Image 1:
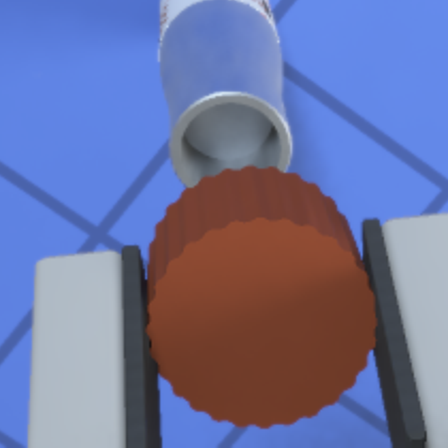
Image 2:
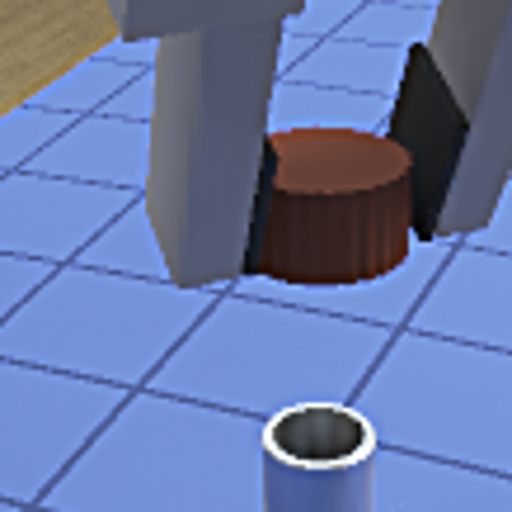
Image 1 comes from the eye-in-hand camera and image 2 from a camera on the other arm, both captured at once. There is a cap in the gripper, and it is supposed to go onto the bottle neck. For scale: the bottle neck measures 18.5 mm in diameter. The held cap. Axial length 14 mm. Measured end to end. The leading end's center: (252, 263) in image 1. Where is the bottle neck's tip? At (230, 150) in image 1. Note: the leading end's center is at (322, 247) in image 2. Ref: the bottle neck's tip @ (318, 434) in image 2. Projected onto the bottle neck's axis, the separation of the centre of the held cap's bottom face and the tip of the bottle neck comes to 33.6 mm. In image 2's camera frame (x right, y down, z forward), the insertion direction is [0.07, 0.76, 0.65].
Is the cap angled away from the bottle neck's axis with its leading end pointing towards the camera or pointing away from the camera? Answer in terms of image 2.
towards
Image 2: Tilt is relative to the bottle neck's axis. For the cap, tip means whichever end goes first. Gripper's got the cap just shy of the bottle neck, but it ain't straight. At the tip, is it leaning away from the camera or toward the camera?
Toward
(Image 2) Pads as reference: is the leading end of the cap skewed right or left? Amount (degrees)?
1° left
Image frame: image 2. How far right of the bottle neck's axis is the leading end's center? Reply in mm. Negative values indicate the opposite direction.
1.0
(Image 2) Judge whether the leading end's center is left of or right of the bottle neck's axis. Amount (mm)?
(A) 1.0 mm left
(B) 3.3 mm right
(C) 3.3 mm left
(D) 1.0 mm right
D
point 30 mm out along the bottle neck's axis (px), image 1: (242, 249)
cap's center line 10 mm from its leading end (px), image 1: (259, 305)
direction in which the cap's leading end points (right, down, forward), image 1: [-0.02, -0.21, 0.98]
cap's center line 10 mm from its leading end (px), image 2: (322, 185)
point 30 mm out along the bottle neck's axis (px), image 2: (316, 269)
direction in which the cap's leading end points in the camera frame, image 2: [0.06, 0.78, 0.62]
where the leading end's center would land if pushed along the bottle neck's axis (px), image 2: (324, 433)
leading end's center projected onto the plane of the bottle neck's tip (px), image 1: (237, 150)
